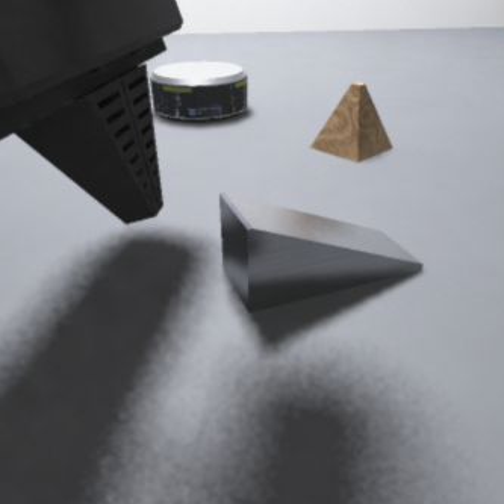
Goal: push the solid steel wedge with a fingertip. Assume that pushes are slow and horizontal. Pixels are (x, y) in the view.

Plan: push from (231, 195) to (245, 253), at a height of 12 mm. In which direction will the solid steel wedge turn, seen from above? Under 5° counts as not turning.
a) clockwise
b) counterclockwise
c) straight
b
